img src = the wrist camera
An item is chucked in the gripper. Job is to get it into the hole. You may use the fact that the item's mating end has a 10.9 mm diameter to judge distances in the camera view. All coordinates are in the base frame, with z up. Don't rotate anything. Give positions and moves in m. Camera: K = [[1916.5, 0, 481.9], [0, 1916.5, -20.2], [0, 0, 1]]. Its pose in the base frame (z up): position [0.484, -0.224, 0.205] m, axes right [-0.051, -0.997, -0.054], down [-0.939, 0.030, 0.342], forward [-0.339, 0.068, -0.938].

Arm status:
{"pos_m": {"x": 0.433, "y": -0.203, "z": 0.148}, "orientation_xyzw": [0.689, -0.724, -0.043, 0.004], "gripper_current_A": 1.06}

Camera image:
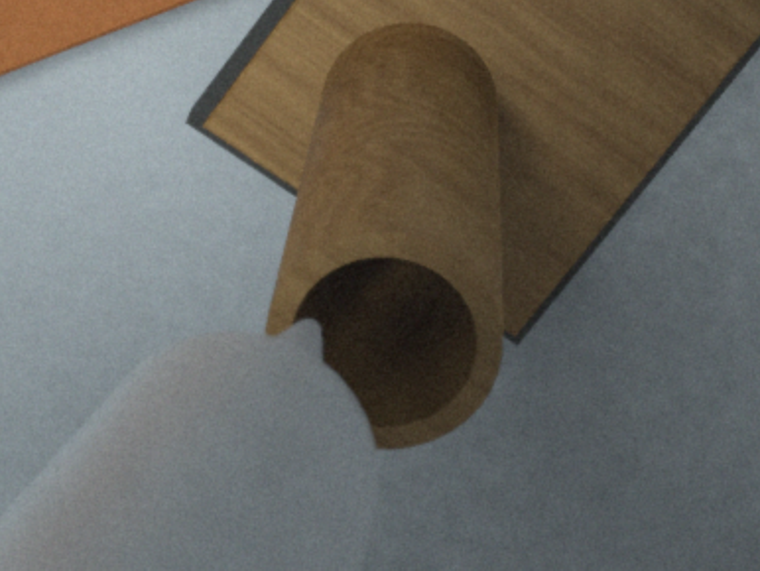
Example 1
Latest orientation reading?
[0.689, -0.724, -0.043, 0.004]
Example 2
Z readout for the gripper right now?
0.148
